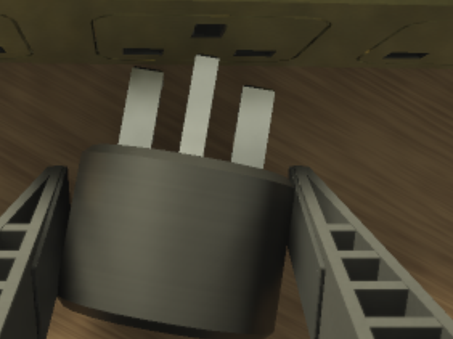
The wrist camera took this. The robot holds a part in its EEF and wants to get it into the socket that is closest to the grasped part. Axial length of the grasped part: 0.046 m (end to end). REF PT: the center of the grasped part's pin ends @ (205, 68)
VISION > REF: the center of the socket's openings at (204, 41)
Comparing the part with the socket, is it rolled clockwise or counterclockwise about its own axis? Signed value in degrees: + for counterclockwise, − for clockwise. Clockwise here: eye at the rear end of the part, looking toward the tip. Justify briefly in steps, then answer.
Across its tip, its midline runs from (130, 56) to (280, 81)
Matched to the socket, that would run from (130, 54) to (279, 82)
So it's rolled about 4° counterclockwise
Answer: 4
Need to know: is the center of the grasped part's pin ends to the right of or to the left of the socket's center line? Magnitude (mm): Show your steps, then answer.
Tip at (205, 68), socket at (204, 41)
Gap along the axis ≈ 4.8 mm
Pushed straight in, it lands at (205, 43)
Its miss has a component of 0.8 px right
Scale that way ≈ 5.41 px/mm
Offset = 0.8 / 5.41 = 0.1 mm
Answer: Right, 0.1 mm
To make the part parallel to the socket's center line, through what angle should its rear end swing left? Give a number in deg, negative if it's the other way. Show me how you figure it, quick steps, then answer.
Tip at (205, 68)
30 mm back along its center line: (178, 229)
If it were straight, that would be at (206, 232)
The difference has a component of 28.0 px left
At about 5.54 px/mm, that's 28.0 / 5.54 = 5.1 mm
Its rear end leans asin(5.1 / 30) = 10° that way, so its tip points right
Answer: -10
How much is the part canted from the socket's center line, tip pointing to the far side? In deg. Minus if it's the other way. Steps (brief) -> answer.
If it were straight, the part would be seen about 79° from end-on
It's seen about 77° from end-on
Its rear end leans 79 - 77 = 2° to the near side, so its tip points to the far side
Answer: 2
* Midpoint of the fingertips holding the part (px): (178, 200)
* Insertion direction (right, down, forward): [0.00, -0.99, 0.11]
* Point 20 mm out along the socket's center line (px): (205, 149)
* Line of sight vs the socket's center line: 77°
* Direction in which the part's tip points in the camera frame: [0.17, -0.98, 0.12]
